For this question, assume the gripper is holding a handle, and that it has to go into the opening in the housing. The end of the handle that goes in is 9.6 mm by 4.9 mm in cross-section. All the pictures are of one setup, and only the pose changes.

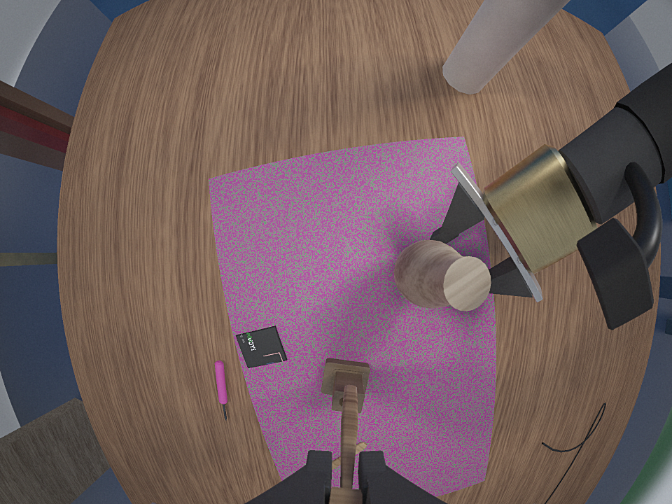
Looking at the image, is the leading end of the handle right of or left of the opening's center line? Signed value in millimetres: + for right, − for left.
+2.6

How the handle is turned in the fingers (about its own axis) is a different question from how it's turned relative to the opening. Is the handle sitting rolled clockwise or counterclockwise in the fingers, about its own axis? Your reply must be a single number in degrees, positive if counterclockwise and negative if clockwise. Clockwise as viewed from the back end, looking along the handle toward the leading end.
-7

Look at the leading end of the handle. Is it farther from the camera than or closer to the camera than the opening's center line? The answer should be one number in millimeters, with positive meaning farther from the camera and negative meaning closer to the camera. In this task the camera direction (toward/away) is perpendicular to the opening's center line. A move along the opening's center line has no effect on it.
-14.8

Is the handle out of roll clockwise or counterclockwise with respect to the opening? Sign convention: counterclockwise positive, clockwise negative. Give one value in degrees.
+1
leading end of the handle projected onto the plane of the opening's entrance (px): (350, 386)

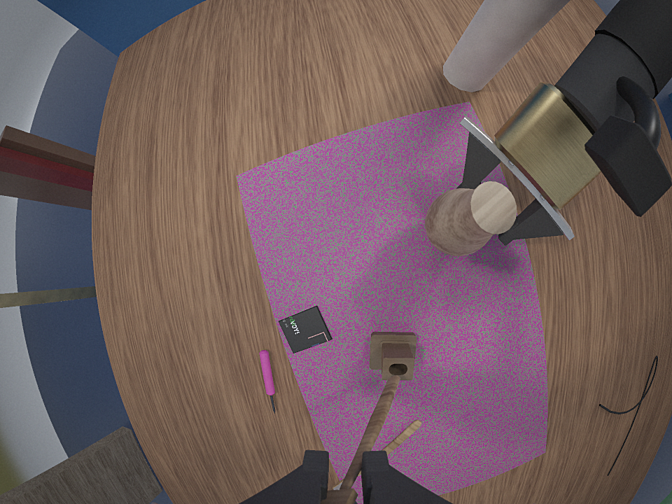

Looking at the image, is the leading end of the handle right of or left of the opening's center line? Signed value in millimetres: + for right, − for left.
-3.6

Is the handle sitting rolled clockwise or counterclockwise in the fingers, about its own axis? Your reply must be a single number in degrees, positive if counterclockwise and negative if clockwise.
+28

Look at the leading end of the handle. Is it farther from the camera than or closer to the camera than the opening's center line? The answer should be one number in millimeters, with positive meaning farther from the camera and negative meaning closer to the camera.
+3.7

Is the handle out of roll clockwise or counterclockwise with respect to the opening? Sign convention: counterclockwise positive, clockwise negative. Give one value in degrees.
+29
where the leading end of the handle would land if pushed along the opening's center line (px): (394, 374)

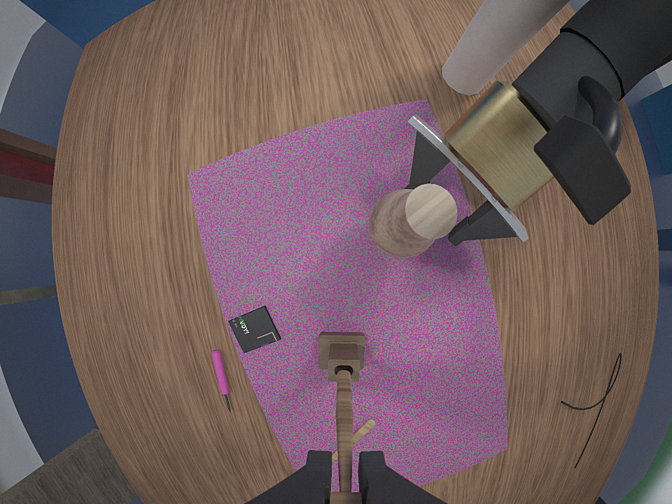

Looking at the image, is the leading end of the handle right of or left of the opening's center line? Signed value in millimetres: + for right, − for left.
0.0

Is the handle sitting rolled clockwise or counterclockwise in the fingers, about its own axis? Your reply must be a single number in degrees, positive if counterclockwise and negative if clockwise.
0

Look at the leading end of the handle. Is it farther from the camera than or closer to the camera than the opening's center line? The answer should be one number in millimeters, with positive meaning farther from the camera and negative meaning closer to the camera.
0.0

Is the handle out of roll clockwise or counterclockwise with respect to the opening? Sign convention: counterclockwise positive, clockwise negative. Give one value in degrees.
0
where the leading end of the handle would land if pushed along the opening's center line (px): (343, 370)

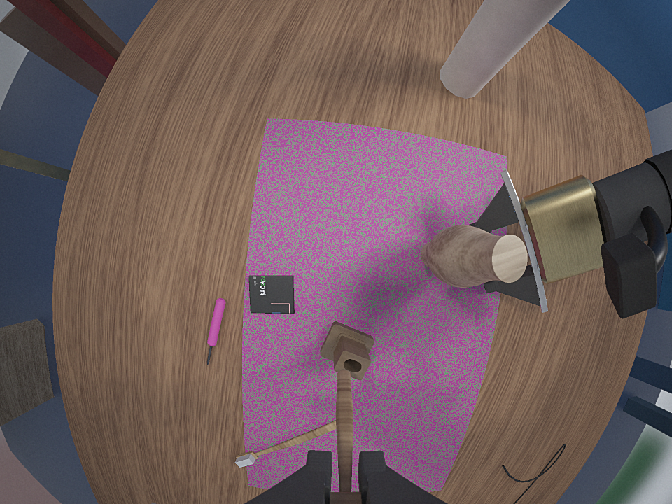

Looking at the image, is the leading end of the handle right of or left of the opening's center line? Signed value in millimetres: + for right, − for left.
-7.2

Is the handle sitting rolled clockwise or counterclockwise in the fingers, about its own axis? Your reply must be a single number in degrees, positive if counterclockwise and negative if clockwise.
+2

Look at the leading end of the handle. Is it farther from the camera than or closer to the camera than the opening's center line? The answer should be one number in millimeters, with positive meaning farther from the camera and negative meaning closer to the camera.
+1.4

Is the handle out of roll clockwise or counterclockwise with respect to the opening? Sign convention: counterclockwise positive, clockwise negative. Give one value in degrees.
+25
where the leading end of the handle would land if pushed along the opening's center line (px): (343, 369)

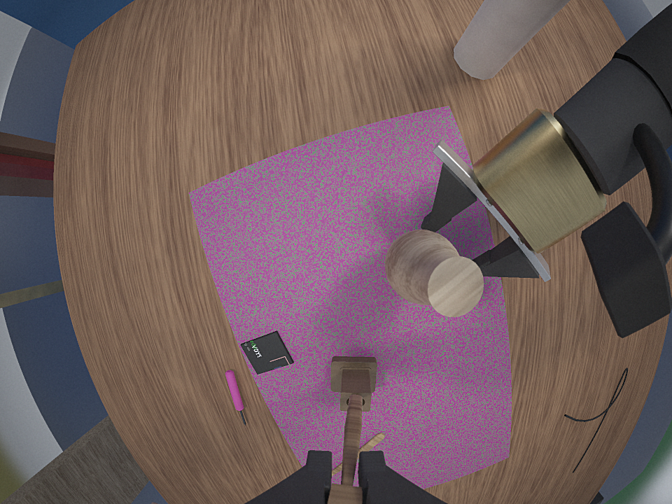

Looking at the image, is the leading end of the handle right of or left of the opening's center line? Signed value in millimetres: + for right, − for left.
+0.3

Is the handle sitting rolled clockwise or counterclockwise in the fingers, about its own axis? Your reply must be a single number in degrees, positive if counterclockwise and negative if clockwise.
-7

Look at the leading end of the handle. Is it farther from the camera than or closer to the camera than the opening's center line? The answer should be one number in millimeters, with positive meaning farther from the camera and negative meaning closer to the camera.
-6.4

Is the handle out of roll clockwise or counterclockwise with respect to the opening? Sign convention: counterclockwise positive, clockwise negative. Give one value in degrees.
-6
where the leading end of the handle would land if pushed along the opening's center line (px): (356, 395)
